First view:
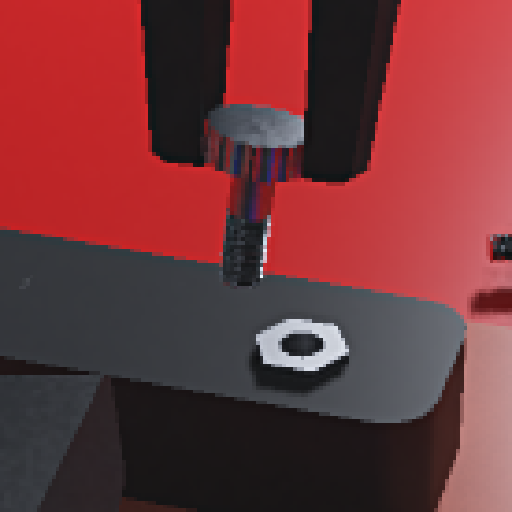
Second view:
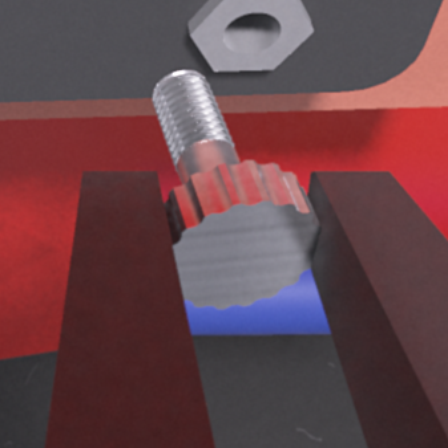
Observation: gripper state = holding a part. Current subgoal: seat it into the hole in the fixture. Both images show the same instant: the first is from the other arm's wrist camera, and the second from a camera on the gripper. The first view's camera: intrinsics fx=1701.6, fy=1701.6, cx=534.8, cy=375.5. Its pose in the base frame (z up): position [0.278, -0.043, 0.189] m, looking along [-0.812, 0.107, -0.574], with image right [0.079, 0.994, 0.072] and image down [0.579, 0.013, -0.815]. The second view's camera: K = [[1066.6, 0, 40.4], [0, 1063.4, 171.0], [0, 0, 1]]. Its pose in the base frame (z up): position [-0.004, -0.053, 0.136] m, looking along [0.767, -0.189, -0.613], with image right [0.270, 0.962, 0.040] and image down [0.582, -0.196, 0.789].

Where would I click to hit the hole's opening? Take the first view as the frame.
[301, 344]
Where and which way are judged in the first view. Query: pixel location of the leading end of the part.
[239, 279]
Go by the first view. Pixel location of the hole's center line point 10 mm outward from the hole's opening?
[301, 283]
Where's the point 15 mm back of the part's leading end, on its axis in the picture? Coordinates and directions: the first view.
[253, 179]
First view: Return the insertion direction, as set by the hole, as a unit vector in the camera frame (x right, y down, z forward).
[-0.07, 0.82, 0.57]
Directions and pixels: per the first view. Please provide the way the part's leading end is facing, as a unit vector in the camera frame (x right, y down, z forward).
[-0.20, 0.85, 0.48]
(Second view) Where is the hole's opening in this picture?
[251, 33]
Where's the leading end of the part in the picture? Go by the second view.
[179, 90]
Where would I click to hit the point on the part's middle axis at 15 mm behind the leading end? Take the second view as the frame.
[219, 195]
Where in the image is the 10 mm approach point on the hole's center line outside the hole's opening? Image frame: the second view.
[267, 102]
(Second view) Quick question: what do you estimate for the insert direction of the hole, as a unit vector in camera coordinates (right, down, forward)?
[-0.04, -0.79, 0.61]
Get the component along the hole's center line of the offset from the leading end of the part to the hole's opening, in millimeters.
9
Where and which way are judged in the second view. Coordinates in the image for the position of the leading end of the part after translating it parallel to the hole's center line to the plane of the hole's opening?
[170, 31]
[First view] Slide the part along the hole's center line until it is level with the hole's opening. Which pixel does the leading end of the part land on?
[241, 331]
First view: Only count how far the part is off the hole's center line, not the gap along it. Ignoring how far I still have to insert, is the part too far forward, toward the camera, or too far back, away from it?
It's too far back.
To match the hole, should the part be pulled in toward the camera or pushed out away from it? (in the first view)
Pulled in
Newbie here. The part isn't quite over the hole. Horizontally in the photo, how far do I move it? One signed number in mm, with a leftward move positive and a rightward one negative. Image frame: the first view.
-8 mm
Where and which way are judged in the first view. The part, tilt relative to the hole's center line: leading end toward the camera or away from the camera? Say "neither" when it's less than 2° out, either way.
toward
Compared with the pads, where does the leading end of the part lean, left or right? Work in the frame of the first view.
left
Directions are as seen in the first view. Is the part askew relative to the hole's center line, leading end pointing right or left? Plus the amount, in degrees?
8° left
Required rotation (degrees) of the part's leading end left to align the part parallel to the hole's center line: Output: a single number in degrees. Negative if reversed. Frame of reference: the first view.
-8
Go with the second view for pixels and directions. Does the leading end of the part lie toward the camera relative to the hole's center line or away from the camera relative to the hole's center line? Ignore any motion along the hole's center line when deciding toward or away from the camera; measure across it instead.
toward
